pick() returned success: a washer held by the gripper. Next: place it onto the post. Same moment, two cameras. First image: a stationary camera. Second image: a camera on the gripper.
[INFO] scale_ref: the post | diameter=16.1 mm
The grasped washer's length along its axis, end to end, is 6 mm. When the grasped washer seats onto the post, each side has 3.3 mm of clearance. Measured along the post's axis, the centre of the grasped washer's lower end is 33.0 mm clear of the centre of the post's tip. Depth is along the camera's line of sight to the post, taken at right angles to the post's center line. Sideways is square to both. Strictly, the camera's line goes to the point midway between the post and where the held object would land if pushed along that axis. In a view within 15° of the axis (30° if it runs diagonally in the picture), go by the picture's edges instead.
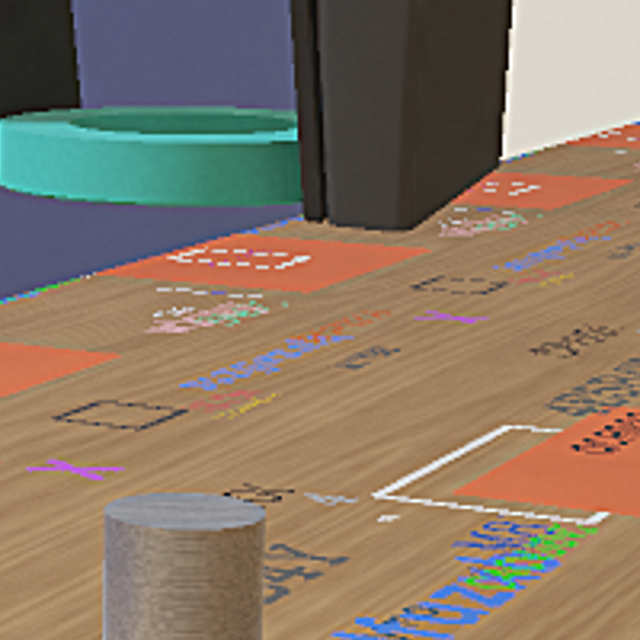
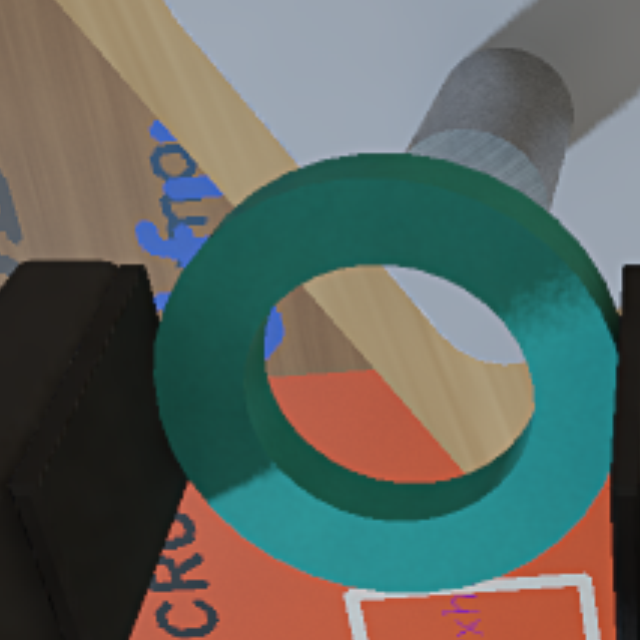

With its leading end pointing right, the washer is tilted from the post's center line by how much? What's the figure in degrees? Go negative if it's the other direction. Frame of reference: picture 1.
0
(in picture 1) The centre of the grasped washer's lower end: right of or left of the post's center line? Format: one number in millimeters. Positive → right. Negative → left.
-0.8
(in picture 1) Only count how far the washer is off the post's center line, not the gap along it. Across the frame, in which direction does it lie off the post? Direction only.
left
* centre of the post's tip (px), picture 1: (184, 510)
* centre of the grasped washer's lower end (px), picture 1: (183, 183)
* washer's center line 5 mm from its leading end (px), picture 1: (184, 132)
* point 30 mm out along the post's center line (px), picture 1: (191, 213)
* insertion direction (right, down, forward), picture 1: [0.00, 0.98, 0.19]
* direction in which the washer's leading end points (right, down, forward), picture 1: [0.00, 0.98, 0.19]
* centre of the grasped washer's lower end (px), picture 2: (403, 363)
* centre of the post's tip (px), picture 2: (468, 205)
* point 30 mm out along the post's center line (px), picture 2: (414, 337)
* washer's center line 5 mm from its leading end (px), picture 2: (391, 392)
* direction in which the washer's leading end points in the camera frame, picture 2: [0.02, -0.39, 0.92]
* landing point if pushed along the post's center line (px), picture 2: (464, 213)
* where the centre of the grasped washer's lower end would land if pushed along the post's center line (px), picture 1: (176, 511)
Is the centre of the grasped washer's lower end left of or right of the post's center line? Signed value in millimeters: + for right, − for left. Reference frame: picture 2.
0.0
